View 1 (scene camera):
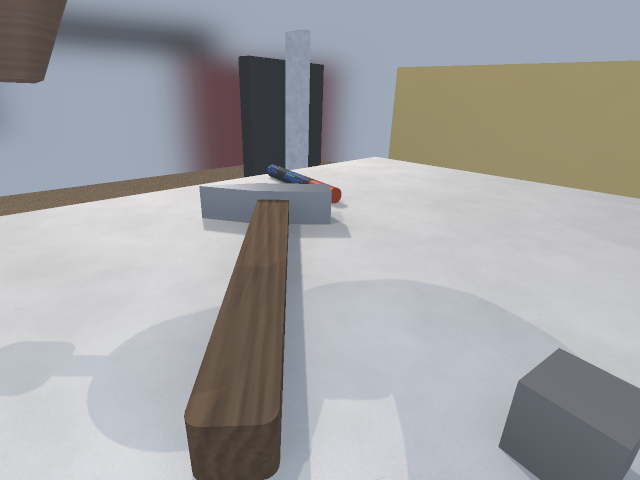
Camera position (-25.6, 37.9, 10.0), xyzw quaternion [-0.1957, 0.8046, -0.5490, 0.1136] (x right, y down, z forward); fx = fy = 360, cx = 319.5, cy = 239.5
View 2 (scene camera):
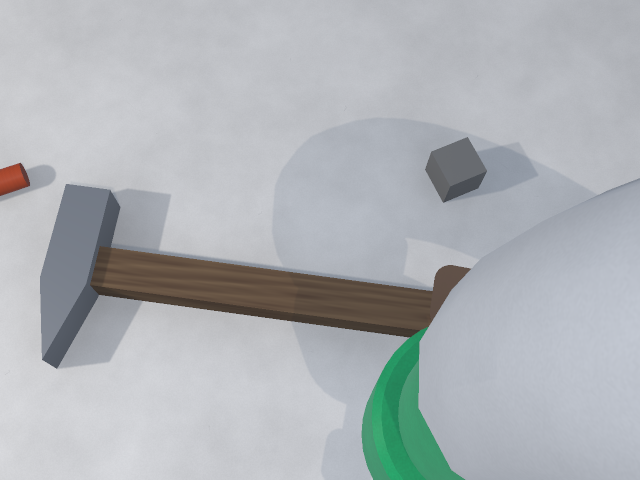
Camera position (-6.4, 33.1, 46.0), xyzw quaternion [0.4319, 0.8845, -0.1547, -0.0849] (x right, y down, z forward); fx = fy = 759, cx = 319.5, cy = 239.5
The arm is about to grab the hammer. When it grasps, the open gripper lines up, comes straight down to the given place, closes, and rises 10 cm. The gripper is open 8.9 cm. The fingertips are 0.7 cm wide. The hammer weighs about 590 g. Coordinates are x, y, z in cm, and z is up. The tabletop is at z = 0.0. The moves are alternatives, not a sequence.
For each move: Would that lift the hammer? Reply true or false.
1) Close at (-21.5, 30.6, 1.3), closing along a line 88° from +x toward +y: false
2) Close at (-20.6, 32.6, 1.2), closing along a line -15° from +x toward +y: false
